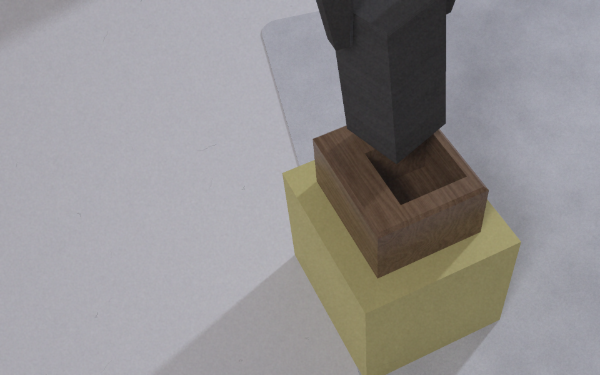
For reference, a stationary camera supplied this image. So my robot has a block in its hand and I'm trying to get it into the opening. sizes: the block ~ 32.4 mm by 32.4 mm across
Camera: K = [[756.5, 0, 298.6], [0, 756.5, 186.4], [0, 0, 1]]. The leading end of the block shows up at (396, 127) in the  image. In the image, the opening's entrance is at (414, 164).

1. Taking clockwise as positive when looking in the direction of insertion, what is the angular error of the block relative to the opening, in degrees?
-16.6°
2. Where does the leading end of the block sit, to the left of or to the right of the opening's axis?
left
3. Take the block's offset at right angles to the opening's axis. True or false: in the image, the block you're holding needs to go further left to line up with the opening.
False
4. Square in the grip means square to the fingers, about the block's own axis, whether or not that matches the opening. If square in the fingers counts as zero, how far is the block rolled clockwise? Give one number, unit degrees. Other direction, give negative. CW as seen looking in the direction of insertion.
-17.9
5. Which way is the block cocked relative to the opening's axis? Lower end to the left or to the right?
right
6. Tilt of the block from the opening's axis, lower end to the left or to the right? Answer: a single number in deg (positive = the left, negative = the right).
-4.0
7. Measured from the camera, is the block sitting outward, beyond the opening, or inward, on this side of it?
Outward
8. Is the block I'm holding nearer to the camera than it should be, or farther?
It's farther than it should be.
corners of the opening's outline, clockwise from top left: (364, 153), (428, 127), (467, 176), (400, 205)
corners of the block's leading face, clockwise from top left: (350, 129), (395, 94), (442, 125), (396, 163)
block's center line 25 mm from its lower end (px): (393, 89)
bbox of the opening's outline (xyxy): [364, 127, 467, 205]
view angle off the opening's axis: 39.4°
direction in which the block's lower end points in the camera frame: [0.15, 0.60, 0.78]
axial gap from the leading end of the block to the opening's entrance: 5.9 mm
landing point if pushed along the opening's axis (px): (395, 135)
